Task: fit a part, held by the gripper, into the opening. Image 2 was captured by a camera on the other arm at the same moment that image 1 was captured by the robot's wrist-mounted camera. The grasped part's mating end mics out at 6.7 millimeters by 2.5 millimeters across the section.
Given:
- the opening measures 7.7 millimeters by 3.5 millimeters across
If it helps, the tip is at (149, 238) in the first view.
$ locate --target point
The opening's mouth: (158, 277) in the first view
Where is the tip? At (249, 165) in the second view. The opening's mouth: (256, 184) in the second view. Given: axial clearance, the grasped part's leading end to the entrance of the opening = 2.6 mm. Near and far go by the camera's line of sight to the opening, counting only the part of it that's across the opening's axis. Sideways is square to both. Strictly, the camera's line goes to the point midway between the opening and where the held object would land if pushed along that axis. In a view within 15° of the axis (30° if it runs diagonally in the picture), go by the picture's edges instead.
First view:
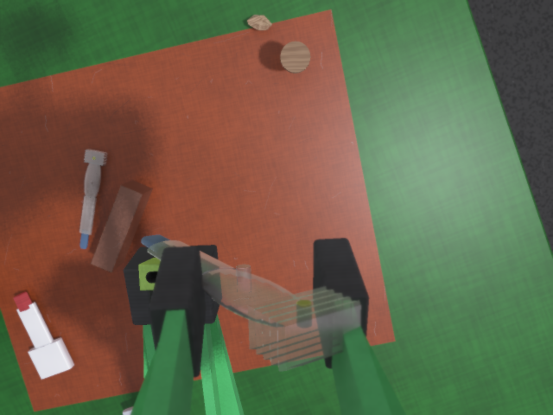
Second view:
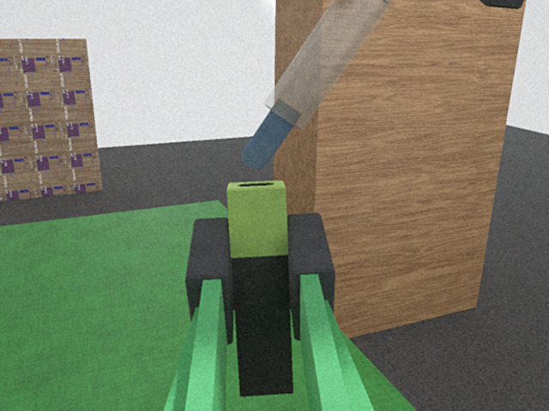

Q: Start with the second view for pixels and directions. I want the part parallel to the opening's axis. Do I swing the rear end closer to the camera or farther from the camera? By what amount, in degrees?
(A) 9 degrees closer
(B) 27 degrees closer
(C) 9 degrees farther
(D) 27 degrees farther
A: C

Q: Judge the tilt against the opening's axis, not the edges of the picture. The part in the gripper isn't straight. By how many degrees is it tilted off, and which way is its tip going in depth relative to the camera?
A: 9°, tip away from the camera

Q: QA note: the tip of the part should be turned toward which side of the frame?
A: Right

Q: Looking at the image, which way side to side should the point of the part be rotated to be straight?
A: Right

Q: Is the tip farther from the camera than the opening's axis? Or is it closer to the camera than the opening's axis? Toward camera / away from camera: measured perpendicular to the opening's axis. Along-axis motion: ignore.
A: farther

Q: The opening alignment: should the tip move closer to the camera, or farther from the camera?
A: closer
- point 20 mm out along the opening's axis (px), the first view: (136, 290)
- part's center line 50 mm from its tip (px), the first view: (222, 279)
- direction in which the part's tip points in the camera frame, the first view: [-0.54, -0.14, 0.83]
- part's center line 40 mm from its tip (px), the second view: (349, 19)
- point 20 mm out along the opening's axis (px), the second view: (251, 90)
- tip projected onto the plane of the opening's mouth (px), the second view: (250, 175)
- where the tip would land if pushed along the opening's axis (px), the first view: (152, 237)
